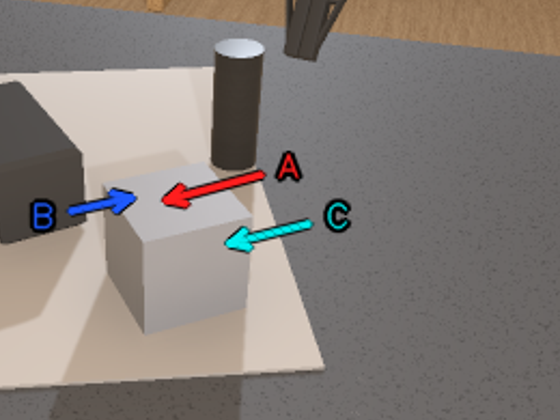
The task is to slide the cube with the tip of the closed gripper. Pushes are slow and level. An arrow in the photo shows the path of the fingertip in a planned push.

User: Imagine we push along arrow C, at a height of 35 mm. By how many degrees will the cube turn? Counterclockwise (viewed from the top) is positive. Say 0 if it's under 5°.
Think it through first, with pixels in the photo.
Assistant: The push goes from [308, 224] to [230, 243].
In the photo, it goes mostly left.
The center of mass is at [175, 246]. Projected to the push's height, it's at [175, 229].
The push's line passes below the center of mass.
Pushing left, below the center of mass, turns it clockwise.
Answer: -13
